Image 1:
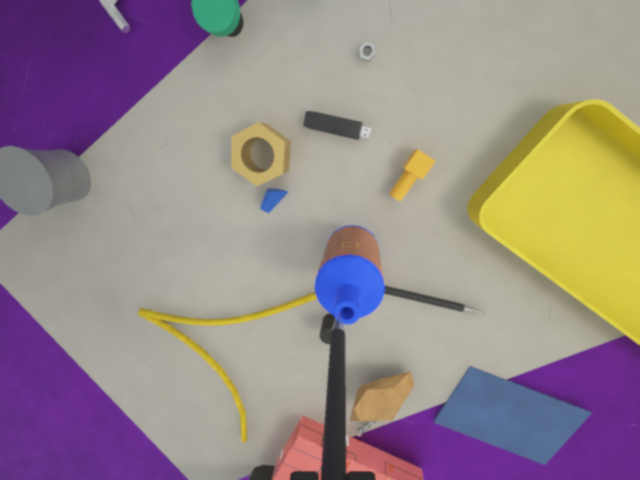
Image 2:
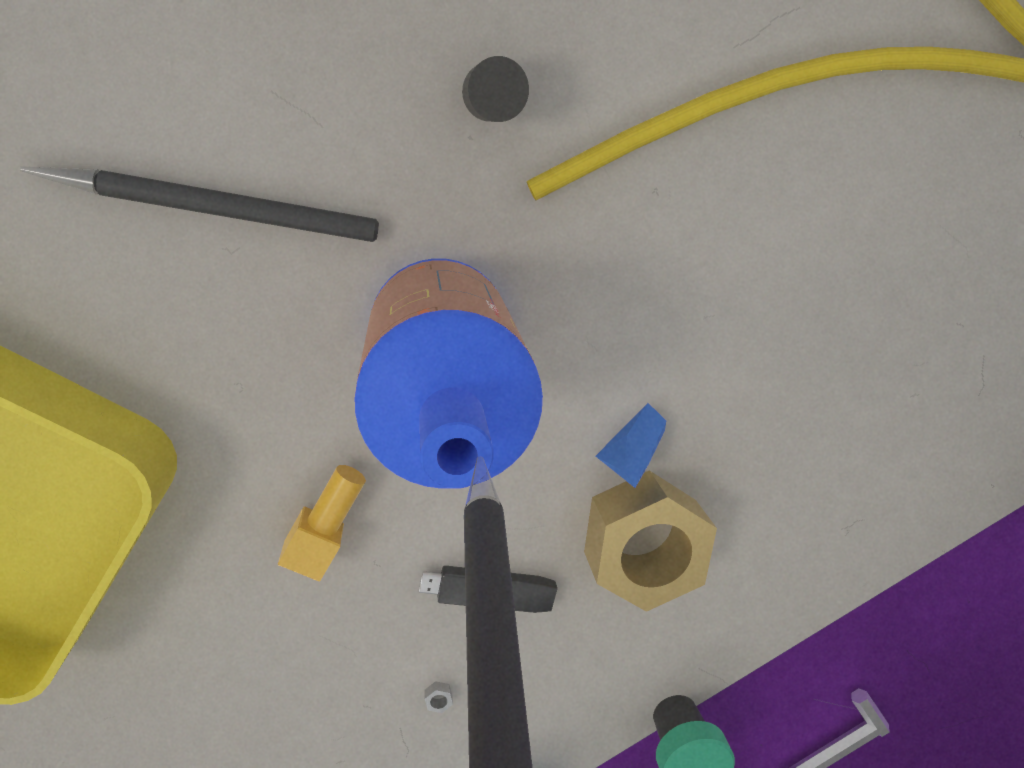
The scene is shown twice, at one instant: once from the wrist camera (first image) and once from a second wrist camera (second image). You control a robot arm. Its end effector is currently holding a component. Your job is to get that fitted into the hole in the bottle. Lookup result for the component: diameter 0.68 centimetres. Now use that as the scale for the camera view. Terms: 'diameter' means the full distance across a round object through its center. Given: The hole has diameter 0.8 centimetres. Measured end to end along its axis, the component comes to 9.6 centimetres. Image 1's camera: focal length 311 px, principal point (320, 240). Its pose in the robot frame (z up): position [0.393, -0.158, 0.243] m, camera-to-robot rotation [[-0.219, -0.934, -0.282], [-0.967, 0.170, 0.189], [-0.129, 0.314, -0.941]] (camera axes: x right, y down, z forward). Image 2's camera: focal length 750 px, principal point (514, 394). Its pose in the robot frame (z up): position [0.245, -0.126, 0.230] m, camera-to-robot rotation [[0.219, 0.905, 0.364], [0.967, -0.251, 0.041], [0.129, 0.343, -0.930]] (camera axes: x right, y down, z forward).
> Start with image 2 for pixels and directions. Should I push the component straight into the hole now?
Not yet. Swing the component's back end 4 deg right and 3 deg to the near side, pivoting on its tip. Shift the component 4.2 mm left and 0.8 mm to the near side. Then slide it straight in.

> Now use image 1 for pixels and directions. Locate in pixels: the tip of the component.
(338, 313)

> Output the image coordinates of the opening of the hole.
(346, 313)

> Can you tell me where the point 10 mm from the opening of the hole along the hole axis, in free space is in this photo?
(345, 324)

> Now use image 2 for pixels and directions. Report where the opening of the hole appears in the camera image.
(457, 456)

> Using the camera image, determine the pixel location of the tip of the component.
(480, 459)

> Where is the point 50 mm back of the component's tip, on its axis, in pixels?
(492, 638)

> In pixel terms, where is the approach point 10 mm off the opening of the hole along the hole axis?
(460, 479)

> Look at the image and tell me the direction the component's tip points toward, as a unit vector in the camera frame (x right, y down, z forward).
[-0.07, -0.39, 0.92]

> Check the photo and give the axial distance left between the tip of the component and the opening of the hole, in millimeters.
1.3 mm

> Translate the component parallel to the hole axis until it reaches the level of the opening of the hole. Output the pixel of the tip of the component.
(479, 456)

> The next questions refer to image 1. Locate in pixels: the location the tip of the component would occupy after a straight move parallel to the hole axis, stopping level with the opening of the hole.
(338, 312)

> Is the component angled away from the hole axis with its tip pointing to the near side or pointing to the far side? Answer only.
Far side

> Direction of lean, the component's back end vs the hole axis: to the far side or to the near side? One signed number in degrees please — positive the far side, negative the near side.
-3
